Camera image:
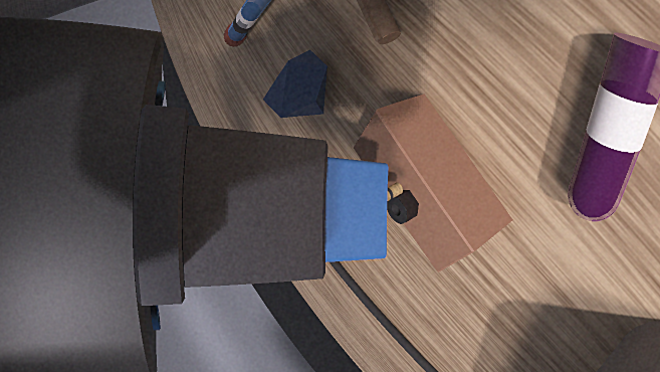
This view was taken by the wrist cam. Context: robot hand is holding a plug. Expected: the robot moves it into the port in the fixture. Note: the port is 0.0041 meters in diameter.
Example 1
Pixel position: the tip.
[400, 187]

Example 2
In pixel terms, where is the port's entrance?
[395, 209]

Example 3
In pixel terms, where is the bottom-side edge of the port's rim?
[399, 215]

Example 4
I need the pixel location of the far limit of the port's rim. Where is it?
[392, 211]

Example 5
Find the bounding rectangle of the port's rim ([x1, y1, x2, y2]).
[391, 204, 400, 215]

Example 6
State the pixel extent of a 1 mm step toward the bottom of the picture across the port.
3.2

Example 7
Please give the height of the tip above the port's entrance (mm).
1.7

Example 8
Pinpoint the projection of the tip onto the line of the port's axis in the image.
[392, 212]

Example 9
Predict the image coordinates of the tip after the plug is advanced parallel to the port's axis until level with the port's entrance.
[404, 185]

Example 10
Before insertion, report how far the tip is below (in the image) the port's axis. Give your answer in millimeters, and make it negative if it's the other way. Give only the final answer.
-5.4

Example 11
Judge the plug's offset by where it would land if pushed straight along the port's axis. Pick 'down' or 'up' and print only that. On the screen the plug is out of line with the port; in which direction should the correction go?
down

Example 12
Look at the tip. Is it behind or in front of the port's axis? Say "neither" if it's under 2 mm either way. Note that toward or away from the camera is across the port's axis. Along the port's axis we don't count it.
In front

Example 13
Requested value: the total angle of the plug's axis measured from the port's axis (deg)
3
